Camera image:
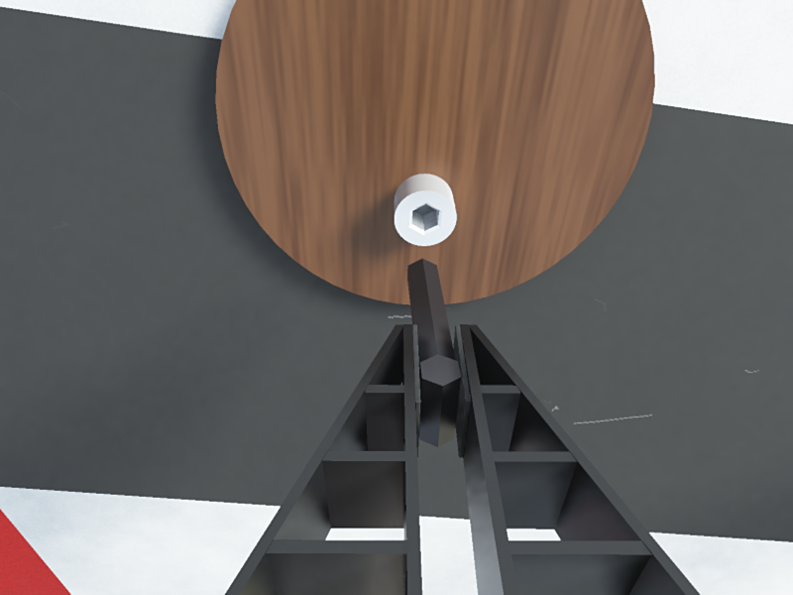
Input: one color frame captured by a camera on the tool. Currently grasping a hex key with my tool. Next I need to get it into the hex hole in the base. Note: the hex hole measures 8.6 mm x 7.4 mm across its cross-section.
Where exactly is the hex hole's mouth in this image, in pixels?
(425, 219)
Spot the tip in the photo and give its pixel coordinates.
(421, 271)
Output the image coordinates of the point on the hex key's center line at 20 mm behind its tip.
(429, 323)
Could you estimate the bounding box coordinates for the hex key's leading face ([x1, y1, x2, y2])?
[409, 259, 434, 282]
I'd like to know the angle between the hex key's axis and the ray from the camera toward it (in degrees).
35
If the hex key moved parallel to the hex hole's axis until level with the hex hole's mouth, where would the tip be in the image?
(418, 225)
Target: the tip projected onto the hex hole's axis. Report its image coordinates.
(430, 264)
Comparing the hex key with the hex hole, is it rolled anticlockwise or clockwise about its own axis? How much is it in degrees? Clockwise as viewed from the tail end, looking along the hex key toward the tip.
2 deg anticlockwise
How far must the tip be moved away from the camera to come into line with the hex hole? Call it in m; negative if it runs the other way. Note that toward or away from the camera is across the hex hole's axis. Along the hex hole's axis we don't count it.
-0.0017
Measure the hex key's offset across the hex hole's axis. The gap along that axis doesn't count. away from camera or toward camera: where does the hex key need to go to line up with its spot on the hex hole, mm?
toward camera, 1.7 mm
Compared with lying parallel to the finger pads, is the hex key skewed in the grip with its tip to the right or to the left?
Left
